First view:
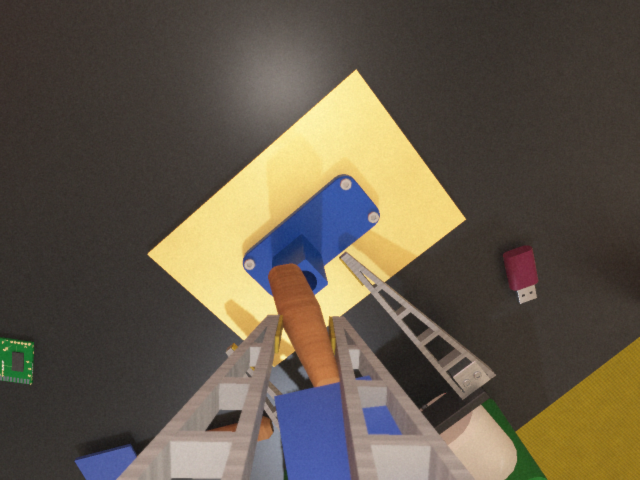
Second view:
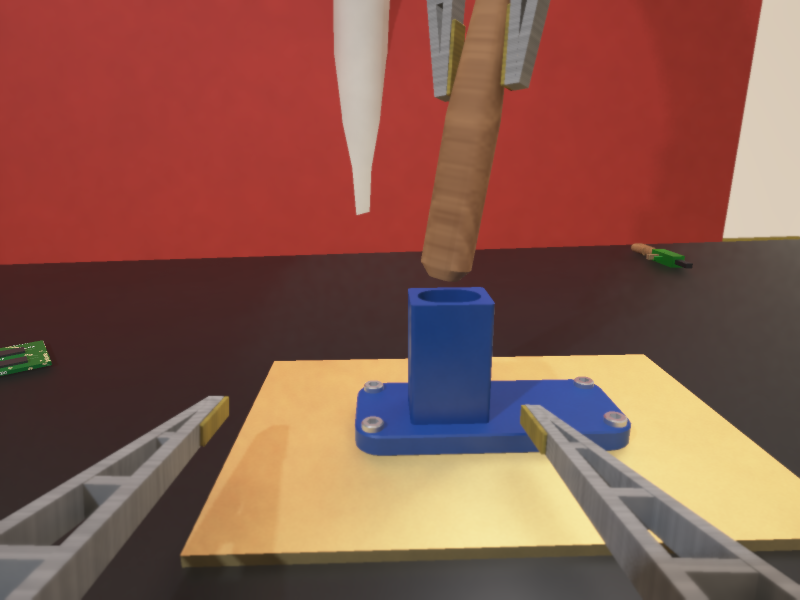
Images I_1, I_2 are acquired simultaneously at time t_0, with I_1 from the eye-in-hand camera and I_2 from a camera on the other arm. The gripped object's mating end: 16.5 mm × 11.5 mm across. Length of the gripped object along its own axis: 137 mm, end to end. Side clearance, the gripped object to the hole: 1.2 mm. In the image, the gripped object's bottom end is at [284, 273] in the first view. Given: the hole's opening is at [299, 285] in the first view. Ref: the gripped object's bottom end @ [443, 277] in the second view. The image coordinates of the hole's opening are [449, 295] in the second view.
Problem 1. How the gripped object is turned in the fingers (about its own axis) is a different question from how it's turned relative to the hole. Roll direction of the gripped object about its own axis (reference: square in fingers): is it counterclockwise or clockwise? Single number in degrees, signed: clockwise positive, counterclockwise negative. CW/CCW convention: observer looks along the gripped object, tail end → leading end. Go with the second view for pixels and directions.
-8
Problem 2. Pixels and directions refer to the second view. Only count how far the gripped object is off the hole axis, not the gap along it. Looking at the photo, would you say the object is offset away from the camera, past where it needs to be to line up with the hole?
Yes
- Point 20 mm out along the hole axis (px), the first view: [301, 305]
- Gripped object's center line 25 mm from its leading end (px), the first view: [291, 291]
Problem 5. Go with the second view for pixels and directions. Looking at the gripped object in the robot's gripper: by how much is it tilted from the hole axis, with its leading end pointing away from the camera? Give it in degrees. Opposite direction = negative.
-1
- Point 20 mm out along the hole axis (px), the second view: [450, 228]
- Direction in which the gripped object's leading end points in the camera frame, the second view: [-0.15, 0.95, 0.27]
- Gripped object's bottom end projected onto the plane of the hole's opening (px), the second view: [443, 285]
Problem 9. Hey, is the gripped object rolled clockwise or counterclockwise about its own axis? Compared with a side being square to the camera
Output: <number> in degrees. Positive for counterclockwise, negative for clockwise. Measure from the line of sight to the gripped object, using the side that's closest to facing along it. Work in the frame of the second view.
-26
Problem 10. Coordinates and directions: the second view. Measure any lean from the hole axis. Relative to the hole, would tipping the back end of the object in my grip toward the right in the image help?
No
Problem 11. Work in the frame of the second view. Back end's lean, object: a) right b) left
a
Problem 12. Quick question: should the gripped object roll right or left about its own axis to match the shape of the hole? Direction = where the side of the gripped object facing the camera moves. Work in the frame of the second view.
Right
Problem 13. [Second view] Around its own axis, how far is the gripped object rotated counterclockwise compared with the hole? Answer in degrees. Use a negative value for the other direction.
-35
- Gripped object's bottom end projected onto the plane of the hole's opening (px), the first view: [284, 270]
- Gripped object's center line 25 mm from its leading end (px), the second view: [458, 198]
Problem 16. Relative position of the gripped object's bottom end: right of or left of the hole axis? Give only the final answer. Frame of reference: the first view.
Left
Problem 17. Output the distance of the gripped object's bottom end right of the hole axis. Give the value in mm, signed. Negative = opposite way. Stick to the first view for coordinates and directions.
-7.4
